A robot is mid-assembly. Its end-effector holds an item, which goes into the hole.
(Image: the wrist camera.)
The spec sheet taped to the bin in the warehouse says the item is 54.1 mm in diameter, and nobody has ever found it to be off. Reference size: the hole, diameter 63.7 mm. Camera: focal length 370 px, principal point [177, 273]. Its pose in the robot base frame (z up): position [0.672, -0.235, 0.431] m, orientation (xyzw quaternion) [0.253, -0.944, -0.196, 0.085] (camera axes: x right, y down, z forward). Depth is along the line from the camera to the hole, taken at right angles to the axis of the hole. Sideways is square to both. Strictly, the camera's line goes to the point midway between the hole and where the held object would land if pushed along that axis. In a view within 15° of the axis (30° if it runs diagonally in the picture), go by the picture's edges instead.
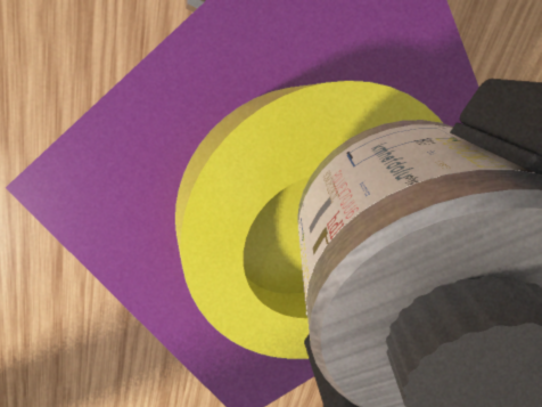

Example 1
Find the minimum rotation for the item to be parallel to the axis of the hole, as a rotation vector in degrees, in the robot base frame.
[15, -10, 0]

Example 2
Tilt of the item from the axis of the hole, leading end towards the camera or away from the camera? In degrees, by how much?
10 degrees away

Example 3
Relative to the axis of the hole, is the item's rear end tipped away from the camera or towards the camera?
Towards

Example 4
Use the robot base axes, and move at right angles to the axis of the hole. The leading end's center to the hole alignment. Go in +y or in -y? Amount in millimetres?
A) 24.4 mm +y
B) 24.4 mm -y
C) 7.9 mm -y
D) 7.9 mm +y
A

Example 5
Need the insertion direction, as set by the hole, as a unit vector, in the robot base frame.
[0.00, 0.00, -1.00]

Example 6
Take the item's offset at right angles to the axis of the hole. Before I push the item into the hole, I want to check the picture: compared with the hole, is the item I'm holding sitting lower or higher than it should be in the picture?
higher

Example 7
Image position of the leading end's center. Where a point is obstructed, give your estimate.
[387, 210]

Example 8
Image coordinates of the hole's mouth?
[319, 251]

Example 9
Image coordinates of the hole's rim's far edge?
[374, 286]

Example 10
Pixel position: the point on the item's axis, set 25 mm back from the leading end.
[411, 247]

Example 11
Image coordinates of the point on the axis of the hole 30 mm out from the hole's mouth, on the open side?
[355, 283]

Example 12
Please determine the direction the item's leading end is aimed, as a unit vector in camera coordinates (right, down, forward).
[0.23, -0.52, 0.82]

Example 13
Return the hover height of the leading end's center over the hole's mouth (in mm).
29.4

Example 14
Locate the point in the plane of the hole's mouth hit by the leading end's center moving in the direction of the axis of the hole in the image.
[343, 191]
